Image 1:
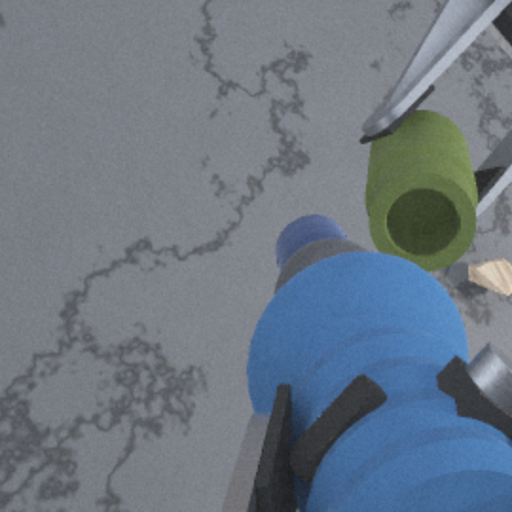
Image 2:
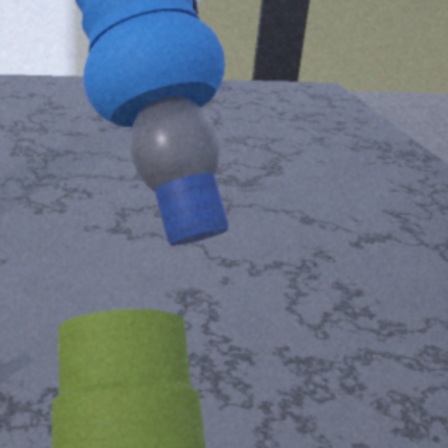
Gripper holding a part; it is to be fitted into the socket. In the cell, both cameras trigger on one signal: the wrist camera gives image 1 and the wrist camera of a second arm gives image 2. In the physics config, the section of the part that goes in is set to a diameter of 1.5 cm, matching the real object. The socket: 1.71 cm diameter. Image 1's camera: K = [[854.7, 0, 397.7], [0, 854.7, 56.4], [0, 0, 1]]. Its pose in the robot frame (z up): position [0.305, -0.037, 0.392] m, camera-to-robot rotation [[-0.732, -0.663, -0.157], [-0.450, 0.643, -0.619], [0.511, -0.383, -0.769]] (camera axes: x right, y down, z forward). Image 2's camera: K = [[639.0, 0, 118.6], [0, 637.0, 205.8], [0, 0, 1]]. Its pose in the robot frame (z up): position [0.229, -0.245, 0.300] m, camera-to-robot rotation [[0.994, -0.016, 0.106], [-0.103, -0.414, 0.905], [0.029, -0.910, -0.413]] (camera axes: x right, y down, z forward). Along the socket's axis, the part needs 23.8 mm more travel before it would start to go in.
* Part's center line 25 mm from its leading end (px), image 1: (335, 306)
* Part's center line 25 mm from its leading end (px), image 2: (172, 139)
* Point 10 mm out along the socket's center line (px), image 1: (423, 242)

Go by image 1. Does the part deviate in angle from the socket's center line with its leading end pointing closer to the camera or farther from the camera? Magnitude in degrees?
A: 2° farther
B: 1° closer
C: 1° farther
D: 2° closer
A

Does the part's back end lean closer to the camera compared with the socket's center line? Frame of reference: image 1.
Yes
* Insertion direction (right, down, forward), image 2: [0.06, 0.91, -0.41]
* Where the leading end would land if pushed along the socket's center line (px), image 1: (321, 201)
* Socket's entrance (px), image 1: (422, 223)
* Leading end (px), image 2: (199, 237)
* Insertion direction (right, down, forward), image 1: [0.01, -0.24, 0.97]
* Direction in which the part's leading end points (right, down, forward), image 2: [0.24, 0.95, -0.20]

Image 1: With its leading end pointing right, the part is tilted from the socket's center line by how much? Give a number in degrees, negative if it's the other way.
-16

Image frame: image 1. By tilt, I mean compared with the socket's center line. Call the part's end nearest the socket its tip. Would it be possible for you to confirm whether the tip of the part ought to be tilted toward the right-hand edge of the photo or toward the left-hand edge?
It ought to be tilted toward the right-hand edge.
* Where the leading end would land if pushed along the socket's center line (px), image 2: (211, 336)
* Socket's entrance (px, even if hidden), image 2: (121, 326)

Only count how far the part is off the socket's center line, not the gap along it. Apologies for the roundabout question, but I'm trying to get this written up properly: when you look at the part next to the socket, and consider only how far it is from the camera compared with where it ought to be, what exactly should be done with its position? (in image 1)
Move it farther from the camera

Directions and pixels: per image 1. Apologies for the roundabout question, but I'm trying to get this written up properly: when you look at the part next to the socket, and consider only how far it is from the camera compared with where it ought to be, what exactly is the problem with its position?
It's too close to the camera
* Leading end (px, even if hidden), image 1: (310, 246)

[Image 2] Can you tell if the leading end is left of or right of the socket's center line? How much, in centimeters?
1.87 cm right
